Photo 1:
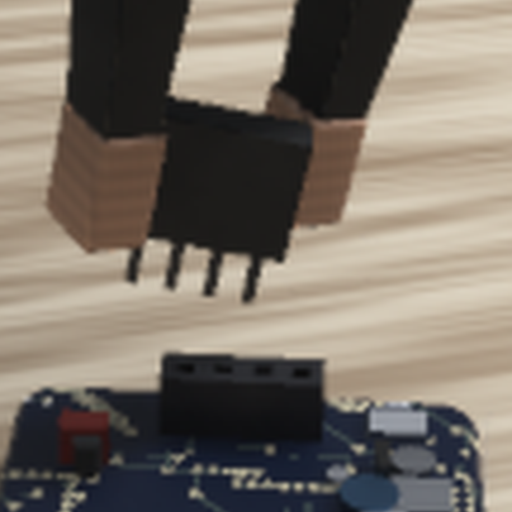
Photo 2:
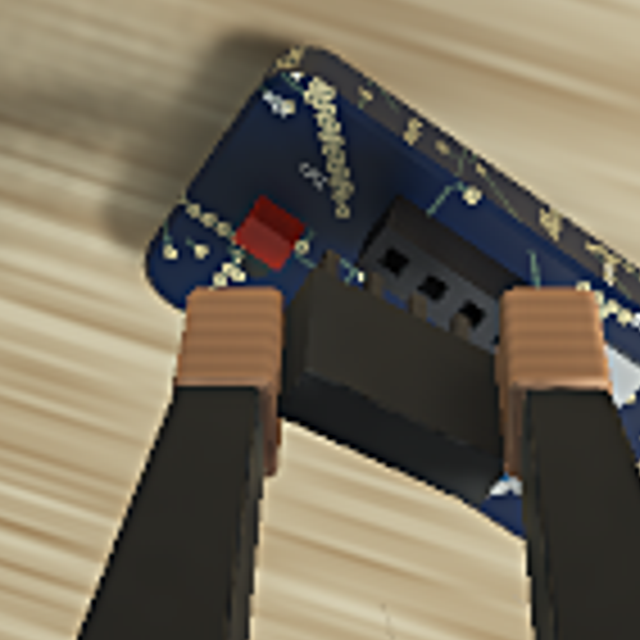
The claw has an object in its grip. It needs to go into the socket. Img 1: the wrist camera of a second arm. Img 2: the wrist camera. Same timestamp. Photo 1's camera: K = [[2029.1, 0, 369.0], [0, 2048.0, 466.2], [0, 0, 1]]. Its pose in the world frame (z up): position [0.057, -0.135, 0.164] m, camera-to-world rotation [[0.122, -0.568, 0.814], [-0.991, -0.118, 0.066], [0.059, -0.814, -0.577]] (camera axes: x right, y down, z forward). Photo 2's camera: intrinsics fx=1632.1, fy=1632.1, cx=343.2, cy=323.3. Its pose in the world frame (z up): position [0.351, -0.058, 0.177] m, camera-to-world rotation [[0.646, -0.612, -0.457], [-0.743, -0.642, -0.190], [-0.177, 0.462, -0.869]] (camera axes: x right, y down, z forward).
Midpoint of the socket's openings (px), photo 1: (243, 368)
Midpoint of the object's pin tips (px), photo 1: (189, 290)
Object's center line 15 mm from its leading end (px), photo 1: (211, 189)
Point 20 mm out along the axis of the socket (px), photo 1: (247, 233)
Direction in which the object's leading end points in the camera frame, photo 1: [-0.24, 0.79, 0.56]
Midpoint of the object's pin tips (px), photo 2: (394, 289)
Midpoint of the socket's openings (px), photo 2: (451, 302)
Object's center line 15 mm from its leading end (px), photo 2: (394, 375)
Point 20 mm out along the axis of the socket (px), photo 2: (426, 394)
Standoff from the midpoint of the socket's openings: 0.0100 m
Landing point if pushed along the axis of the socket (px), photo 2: (408, 248)
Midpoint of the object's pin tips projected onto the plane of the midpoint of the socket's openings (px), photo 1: (188, 356)
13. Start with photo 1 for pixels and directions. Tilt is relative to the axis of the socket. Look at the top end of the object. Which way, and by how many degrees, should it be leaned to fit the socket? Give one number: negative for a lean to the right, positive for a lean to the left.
+10.5°
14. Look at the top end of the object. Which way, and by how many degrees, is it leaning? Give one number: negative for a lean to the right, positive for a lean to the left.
-10.5°
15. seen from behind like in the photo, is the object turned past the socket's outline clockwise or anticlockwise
anticlockwise
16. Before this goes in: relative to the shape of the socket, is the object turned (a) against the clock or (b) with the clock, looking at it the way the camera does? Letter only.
a
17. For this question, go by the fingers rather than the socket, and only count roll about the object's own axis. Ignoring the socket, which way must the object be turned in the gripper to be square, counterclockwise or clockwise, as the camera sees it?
It must be turned counterclockwise in the gripper.
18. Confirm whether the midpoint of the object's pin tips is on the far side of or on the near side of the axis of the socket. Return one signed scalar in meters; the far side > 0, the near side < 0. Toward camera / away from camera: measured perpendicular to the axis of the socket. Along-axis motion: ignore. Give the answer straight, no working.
0.0028
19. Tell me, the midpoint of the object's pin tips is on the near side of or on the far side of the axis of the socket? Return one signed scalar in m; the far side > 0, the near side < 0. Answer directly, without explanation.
0.0028
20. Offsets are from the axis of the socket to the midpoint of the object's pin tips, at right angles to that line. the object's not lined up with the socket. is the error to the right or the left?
to the left
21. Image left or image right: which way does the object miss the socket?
Image left
